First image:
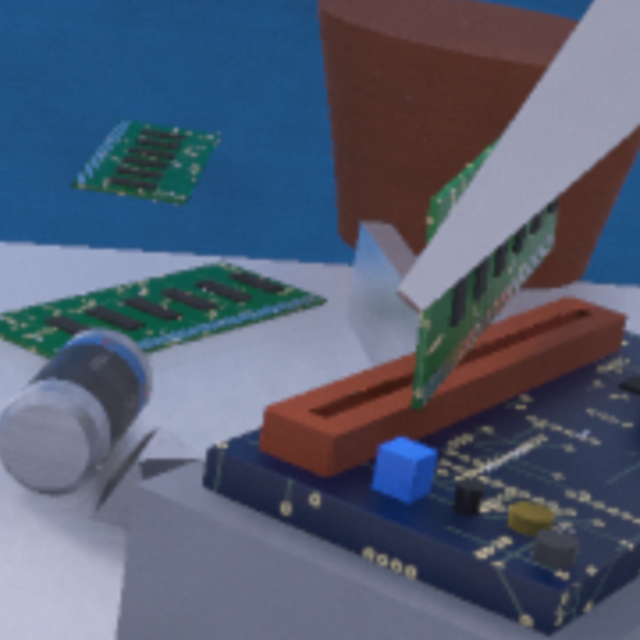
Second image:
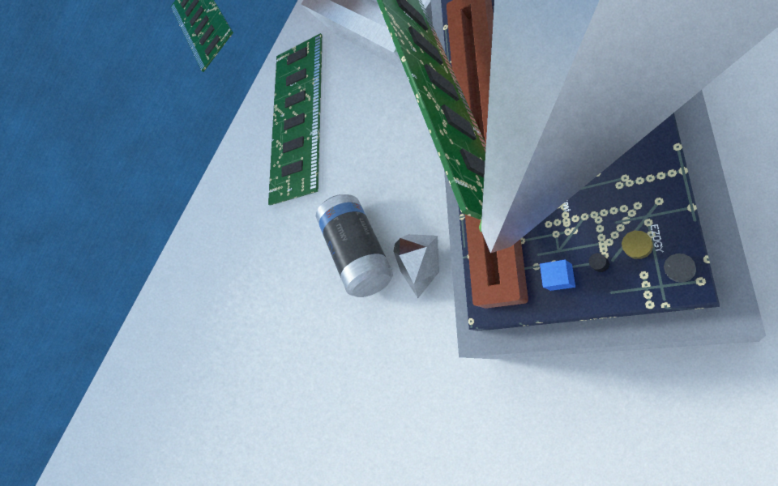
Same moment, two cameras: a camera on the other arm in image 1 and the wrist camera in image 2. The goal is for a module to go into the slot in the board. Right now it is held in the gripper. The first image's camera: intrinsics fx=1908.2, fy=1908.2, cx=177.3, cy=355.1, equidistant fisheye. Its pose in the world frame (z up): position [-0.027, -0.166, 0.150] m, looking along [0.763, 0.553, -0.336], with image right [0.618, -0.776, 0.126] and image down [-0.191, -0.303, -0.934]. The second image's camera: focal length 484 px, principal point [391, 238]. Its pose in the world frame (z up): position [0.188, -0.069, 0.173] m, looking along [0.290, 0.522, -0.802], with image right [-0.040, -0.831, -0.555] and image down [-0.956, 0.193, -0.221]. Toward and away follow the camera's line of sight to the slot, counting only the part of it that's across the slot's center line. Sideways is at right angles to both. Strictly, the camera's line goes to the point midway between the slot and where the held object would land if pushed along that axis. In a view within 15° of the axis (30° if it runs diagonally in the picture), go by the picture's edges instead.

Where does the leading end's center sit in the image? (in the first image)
[490, 318]
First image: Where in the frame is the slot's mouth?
[468, 356]
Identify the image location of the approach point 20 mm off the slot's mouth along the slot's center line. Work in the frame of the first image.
[487, 249]
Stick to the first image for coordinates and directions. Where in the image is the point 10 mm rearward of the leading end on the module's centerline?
[496, 266]
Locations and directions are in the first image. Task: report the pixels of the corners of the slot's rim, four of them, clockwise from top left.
[310, 410], [578, 308], [593, 313], [328, 417]
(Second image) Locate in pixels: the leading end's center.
[463, 100]
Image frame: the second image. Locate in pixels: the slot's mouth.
[478, 133]
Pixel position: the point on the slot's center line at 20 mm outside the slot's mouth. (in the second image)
[449, 104]
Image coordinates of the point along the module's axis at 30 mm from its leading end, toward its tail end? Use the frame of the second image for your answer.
[410, 59]
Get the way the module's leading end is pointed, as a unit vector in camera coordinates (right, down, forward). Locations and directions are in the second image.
[0.58, 0.13, 0.80]
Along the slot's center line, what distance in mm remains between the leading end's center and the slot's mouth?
4.7 mm
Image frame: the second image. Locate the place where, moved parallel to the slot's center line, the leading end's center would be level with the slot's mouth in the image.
[470, 106]
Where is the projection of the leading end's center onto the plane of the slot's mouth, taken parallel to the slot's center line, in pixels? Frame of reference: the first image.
[486, 342]
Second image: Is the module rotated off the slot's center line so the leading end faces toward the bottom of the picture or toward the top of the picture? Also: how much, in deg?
Up, 4.6°
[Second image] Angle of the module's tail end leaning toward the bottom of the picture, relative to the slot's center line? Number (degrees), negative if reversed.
4.6
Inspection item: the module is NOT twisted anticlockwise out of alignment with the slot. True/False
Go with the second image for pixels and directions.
False
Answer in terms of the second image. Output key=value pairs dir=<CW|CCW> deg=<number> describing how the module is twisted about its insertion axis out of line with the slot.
dir=CCW deg=15.1
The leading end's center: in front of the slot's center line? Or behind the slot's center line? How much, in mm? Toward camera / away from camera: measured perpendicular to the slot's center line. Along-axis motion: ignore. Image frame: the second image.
Behind, 9.5 mm
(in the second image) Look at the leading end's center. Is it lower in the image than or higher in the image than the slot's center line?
Higher
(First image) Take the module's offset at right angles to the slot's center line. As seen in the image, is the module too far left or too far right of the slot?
Too far right
